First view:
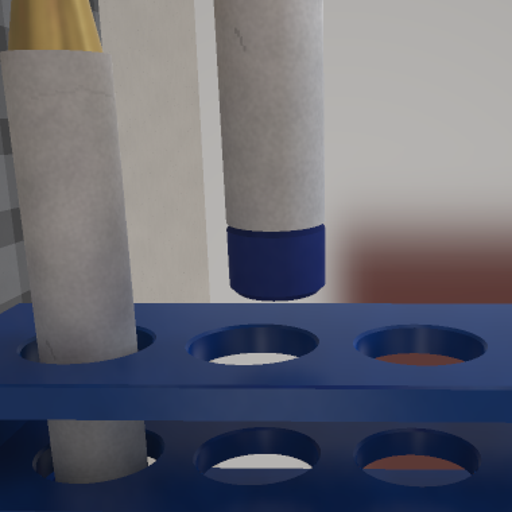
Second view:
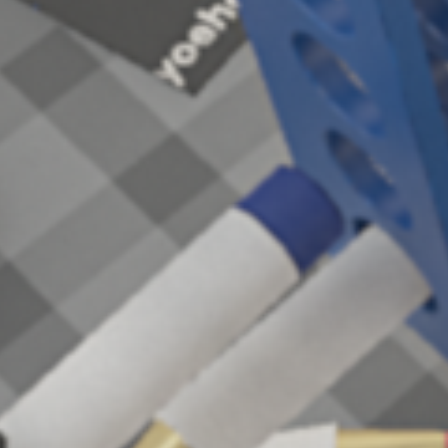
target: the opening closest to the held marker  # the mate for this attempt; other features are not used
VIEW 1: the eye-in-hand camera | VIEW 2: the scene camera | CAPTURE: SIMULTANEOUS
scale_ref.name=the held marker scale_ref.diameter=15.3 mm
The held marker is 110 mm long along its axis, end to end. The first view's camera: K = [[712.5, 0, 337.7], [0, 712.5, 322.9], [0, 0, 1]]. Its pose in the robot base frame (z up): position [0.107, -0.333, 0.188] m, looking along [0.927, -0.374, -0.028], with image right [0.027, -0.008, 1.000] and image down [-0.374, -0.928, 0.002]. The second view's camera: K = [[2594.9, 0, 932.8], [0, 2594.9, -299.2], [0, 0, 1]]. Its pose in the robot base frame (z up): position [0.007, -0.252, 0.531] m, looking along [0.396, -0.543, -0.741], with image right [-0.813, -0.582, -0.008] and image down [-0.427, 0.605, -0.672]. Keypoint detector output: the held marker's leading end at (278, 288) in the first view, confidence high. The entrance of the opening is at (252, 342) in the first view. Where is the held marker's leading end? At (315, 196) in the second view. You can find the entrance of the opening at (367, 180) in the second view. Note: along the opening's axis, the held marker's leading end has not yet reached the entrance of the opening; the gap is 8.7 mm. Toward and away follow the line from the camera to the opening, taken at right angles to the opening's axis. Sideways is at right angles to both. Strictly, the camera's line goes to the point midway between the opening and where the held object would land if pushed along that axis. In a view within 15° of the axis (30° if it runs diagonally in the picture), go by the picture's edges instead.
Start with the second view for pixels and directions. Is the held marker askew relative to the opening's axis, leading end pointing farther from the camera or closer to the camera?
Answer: farther
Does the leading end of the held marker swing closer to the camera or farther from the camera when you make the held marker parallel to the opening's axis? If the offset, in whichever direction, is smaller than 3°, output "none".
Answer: none
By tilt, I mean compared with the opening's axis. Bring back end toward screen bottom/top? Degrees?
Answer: Toward screen top, 3°
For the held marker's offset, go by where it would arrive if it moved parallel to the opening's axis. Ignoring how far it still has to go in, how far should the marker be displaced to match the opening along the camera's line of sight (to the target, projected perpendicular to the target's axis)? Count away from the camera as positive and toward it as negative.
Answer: +2.8 mm
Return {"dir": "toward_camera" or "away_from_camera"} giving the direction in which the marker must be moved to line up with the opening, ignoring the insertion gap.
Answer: {"dir": "away_from_camera"}
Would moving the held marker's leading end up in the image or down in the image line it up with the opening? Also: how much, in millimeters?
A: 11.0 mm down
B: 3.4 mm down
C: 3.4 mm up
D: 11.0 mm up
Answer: B
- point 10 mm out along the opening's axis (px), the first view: (250, 282)
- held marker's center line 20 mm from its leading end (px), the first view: (273, 161)
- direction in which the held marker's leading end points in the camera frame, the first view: [0.00, 0.94, 0.34]
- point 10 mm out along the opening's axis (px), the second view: (319, 221)
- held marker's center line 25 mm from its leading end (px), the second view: (194, 309)
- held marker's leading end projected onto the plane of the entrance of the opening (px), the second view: (357, 161)
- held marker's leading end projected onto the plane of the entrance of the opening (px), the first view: (279, 340)
